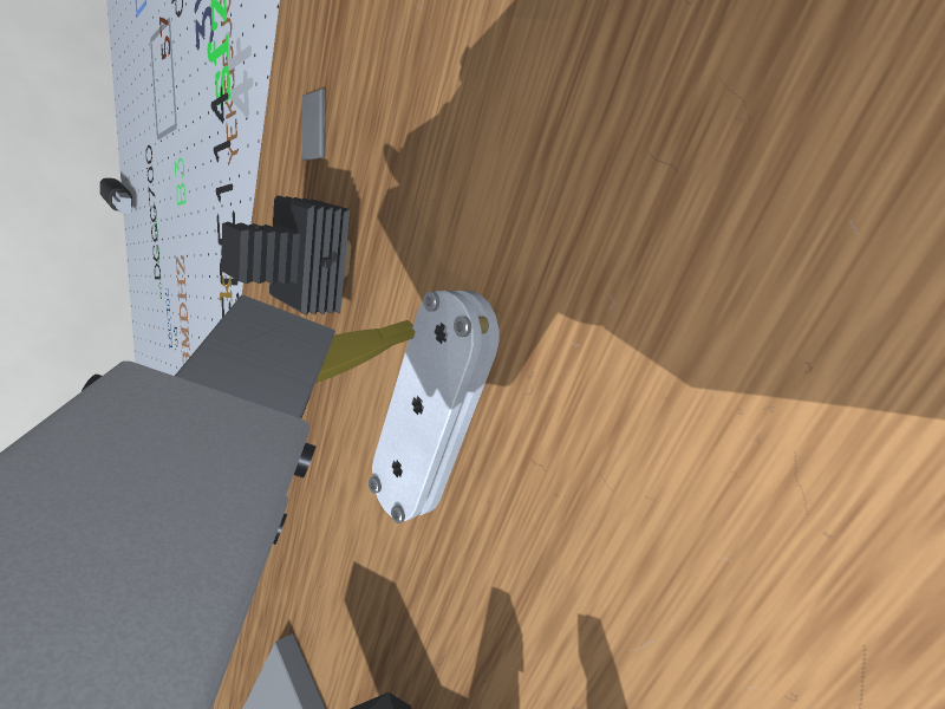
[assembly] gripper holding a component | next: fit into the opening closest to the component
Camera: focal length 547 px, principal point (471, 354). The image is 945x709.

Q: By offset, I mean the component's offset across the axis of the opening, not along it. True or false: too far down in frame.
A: False

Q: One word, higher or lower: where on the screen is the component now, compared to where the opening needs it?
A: higher

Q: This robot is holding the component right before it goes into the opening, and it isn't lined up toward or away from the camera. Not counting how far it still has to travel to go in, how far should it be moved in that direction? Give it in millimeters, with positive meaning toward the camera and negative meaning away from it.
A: -1 mm

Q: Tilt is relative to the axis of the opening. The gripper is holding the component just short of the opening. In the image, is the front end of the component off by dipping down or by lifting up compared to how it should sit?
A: up

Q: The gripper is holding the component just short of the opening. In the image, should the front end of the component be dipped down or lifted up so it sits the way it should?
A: down

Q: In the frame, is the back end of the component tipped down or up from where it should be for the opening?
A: down
